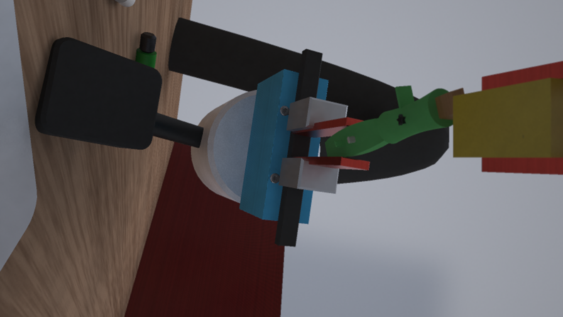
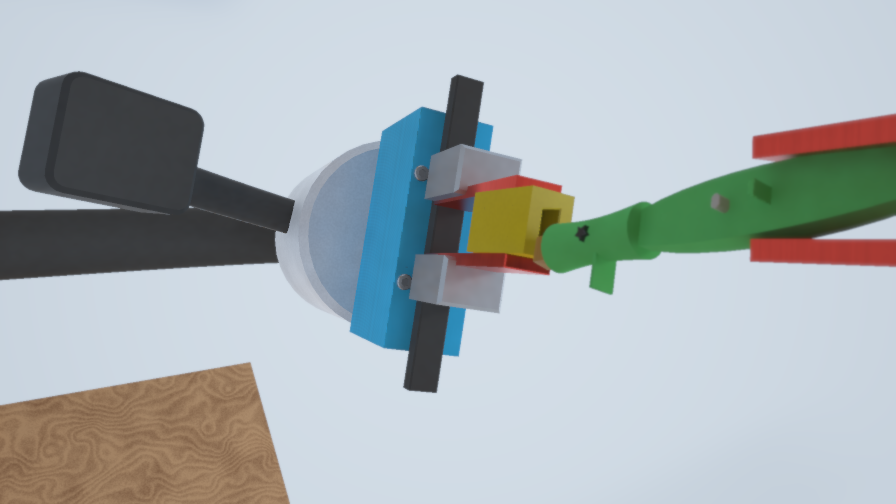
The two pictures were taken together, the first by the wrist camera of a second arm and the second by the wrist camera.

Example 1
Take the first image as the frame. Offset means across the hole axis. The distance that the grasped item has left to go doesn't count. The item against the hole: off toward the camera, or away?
toward the camera
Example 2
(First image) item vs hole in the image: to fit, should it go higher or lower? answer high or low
low
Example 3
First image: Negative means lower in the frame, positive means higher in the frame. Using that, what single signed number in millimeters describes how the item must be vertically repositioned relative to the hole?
-7 mm
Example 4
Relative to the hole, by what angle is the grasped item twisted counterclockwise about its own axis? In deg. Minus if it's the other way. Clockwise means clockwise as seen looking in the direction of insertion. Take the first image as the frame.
-7
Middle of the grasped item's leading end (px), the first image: (460,101)
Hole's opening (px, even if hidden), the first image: (471,127)
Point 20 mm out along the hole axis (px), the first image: (417,132)
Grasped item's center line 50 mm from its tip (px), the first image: (356,140)
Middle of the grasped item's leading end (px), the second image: (541,252)
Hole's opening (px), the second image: (549,224)
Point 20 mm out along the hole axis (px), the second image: (614,222)
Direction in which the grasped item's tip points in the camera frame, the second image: [-0.51, 0.13, 0.85]
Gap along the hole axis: 2 mm
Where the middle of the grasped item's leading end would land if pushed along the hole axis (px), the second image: (537,252)
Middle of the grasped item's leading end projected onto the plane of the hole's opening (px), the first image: (464,100)
